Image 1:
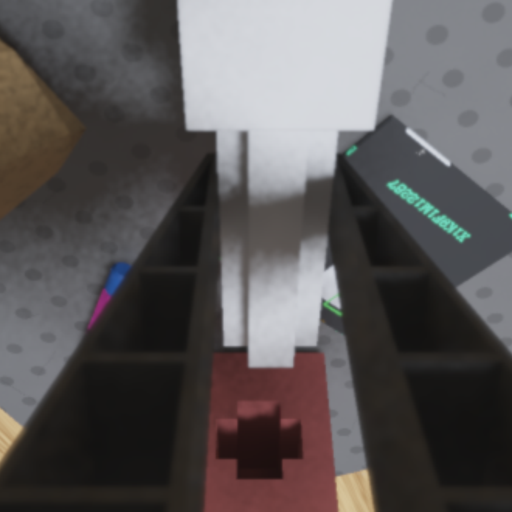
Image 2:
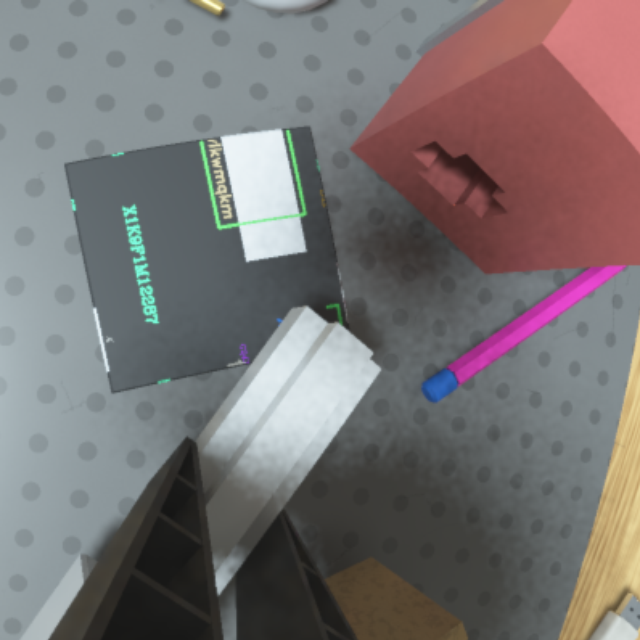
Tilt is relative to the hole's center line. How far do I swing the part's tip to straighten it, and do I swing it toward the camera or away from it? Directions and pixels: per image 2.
2°, toward the camera

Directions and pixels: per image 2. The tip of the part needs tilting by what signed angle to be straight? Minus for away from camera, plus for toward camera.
+2°

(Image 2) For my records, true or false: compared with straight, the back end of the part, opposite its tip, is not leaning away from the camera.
True

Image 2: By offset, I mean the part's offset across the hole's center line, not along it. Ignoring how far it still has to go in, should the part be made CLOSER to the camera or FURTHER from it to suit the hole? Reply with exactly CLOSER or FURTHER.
FURTHER

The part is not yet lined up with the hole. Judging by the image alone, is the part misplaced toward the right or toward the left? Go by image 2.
Toward the left

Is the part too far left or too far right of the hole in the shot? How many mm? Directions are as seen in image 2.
Left, 1.8 mm

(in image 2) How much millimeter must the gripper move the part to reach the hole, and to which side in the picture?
1.8 mm to the right
